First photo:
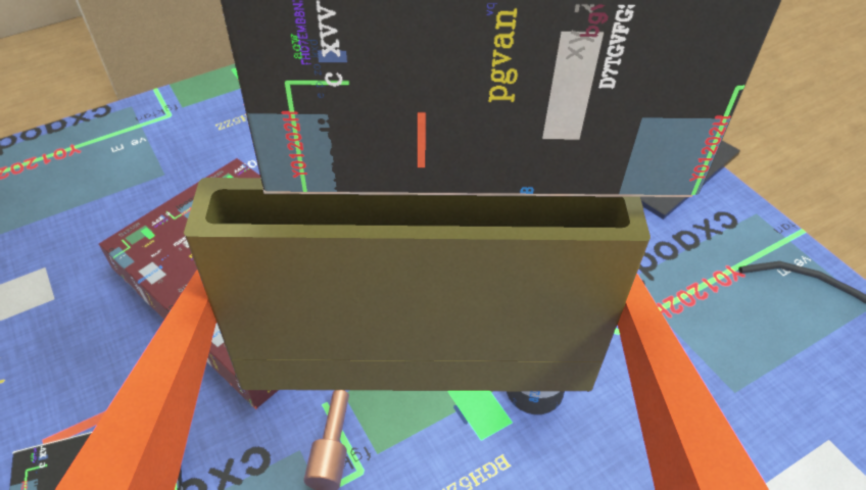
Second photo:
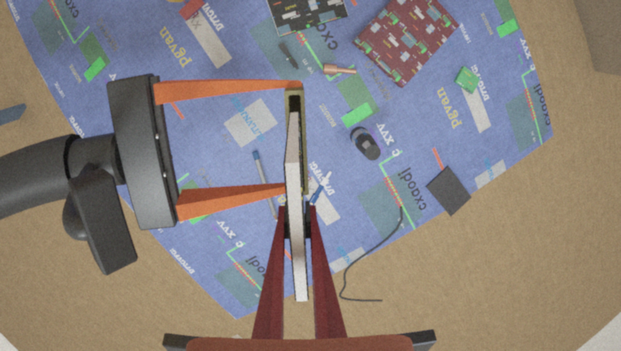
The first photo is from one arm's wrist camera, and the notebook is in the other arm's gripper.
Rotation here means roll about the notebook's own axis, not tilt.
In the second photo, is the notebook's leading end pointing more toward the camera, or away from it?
away

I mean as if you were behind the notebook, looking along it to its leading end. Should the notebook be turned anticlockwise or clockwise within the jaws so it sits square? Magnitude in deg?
clockwise, 3°

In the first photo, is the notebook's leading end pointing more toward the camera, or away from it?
away
